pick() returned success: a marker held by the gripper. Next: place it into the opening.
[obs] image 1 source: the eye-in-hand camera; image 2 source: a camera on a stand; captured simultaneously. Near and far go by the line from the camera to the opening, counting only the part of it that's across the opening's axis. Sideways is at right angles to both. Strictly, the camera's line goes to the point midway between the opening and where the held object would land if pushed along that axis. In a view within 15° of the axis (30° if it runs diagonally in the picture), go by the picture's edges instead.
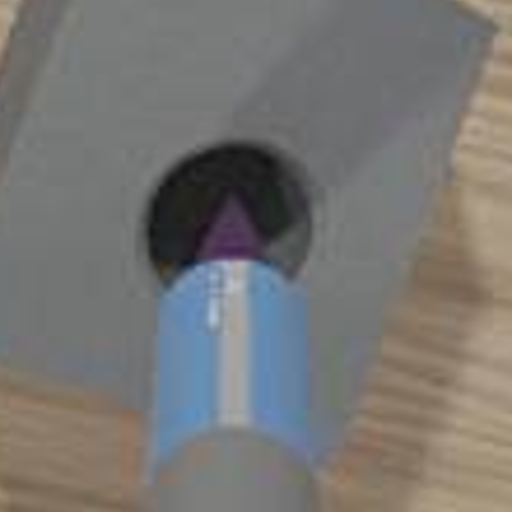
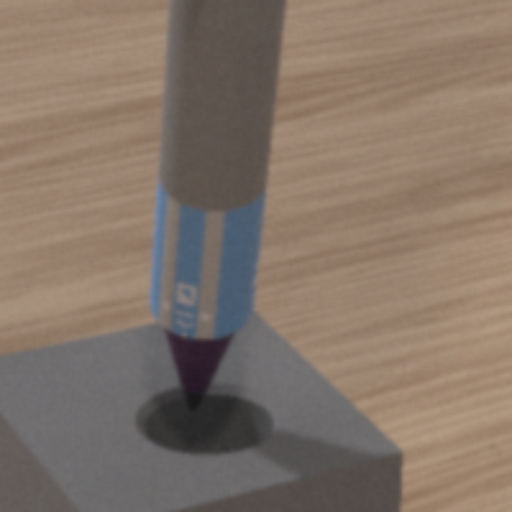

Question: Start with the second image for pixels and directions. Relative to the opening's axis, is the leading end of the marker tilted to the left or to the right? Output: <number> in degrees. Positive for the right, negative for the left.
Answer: -4
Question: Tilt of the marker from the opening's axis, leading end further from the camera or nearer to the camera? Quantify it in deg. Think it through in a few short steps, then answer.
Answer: If it were straight, the marker would be seen about 60° from end-on
It's seen about 43° from end-on
Its tail end leans 60 - 43 = 17° nearer to the camera, so its leading end points further from the camera
Answer: 17° further
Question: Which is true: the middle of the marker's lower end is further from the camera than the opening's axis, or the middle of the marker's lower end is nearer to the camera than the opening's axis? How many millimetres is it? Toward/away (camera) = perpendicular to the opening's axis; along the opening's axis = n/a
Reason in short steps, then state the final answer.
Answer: The second image: leading end at (193, 407), opening at (209, 417)
The first image: leading end at (232, 203), opening at (232, 233)
Let g be the gap along the axis, d the offset away from the second image's camera, and s the offset to the right in the second image
s ≈ -1.8 mm
In the second image it looks 1.2 mm out along the axis: 0.87 g + 0.5 d = 1.2
In the first image it looks 1.2 mm across the axis (right is positive): 0.96 d + 0.28 s = 1.2
Solving: g = 0.4 mm, d = 1.8 mm
Answer: 1.8 mm further
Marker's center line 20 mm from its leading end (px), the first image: (232, 353)
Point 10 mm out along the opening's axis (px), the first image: (254, 273)
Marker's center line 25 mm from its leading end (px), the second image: (206, 246)
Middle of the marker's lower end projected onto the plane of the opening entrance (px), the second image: (193, 410)
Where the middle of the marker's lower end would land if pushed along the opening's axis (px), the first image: (232, 202)
